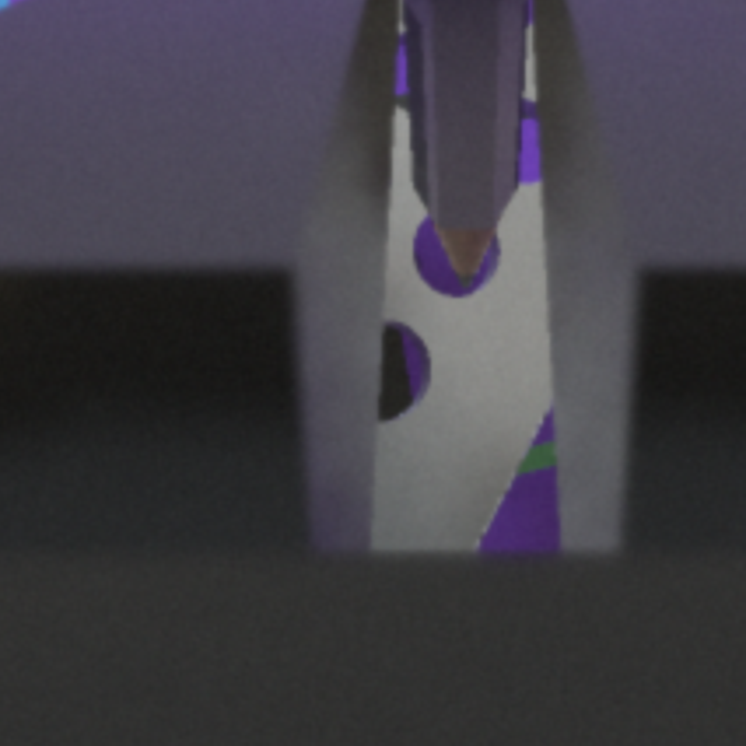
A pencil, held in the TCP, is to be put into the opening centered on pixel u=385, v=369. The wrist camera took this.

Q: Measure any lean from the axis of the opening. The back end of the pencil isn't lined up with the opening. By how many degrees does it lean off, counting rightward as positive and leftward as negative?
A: -10°
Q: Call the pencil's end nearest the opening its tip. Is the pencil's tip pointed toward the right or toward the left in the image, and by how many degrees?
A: Toward the right, 10°
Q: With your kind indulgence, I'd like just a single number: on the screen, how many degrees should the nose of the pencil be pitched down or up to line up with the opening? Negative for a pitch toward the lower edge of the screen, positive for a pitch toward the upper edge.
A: +19°
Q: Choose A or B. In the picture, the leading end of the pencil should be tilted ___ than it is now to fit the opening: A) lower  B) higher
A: B
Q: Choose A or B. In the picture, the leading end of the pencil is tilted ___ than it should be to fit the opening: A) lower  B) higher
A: A
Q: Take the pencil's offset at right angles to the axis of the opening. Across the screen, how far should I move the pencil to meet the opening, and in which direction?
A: 6 mm to the left
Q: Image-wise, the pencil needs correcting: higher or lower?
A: Lower
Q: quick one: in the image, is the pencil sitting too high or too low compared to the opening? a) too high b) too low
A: a
